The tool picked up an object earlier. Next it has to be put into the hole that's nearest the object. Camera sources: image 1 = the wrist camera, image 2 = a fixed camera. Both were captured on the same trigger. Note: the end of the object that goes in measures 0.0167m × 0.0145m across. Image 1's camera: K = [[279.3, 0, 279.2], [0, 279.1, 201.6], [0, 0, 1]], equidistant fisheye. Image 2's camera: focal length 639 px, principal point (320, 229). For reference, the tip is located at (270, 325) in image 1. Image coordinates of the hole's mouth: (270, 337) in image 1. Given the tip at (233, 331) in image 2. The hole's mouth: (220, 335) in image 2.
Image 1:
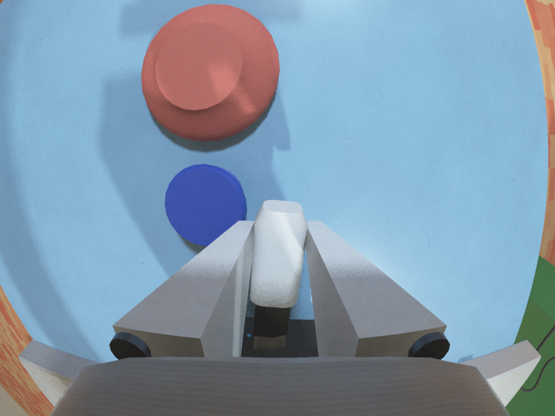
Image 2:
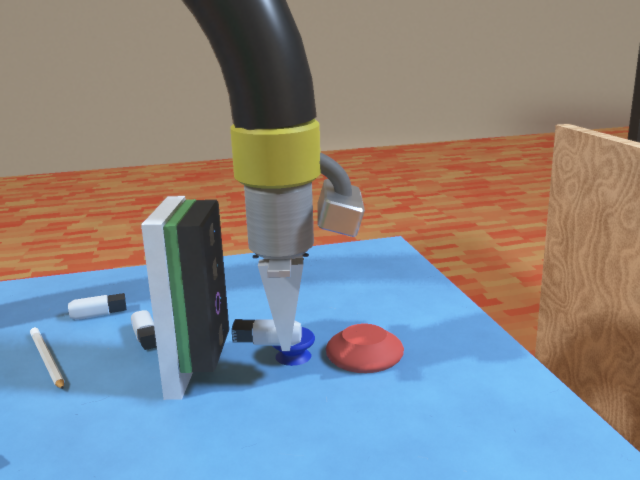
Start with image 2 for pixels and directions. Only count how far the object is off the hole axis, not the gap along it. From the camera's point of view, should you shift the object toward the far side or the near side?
The far side
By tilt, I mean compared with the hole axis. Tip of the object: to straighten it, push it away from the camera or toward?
Toward
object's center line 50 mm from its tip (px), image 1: (280, 224)
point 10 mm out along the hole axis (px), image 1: (270, 322)
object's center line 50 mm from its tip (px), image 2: (291, 332)
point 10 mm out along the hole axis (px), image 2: (232, 335)
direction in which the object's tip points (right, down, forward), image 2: [-1.00, 0.00, 0.09]
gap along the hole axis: 11 mm
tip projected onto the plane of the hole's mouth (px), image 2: (220, 332)
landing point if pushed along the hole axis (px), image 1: (270, 341)
